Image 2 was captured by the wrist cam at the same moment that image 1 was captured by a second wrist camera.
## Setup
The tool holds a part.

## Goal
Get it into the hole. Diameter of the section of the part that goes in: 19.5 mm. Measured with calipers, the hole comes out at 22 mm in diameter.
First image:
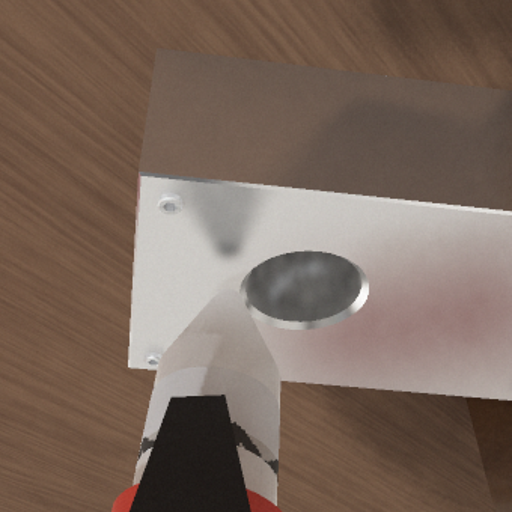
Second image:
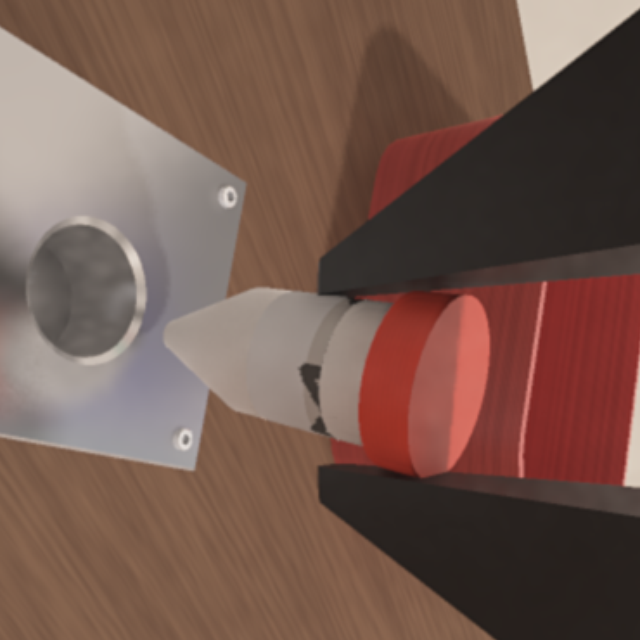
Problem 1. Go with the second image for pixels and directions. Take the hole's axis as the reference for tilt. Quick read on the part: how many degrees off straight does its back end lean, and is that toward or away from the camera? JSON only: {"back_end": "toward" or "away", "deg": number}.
{"back_end": "away", "deg": 3}

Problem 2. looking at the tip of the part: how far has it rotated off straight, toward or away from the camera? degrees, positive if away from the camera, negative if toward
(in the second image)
-3°

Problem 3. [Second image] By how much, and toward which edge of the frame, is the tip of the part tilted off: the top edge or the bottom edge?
9° toward the top edge

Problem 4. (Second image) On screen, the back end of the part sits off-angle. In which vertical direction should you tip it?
Up

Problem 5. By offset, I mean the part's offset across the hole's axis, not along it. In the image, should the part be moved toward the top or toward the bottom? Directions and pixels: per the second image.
Top

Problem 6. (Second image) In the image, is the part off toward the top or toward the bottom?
Bottom

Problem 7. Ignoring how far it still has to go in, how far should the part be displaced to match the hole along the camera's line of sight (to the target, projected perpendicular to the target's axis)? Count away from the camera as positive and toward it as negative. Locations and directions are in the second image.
-13 mm

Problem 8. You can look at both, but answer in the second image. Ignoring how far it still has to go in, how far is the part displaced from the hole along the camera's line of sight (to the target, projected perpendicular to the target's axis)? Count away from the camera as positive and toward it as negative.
+13 mm
